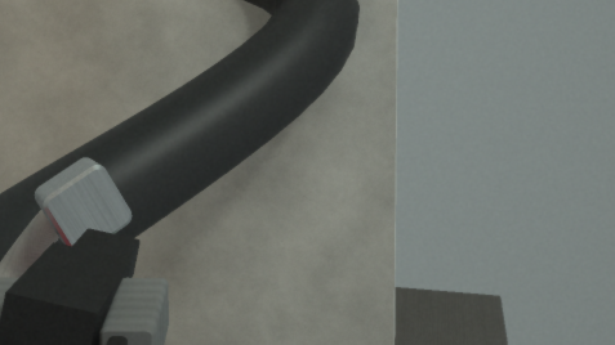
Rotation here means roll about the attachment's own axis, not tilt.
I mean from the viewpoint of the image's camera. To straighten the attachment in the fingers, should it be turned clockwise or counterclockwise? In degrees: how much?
counterclockwise, 11°
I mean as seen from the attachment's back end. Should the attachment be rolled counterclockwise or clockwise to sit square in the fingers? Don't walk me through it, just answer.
counterclockwise
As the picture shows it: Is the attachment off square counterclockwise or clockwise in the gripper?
clockwise
